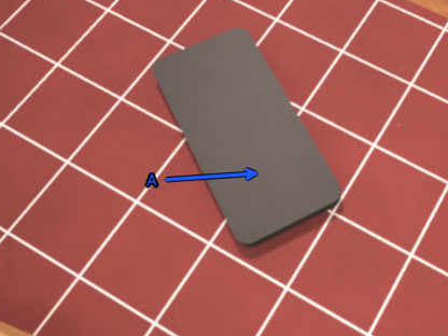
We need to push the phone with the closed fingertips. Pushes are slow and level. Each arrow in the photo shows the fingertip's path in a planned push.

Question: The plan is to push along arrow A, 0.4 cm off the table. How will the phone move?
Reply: It slides, and turns counterclockwise by about 25° (seen from above).
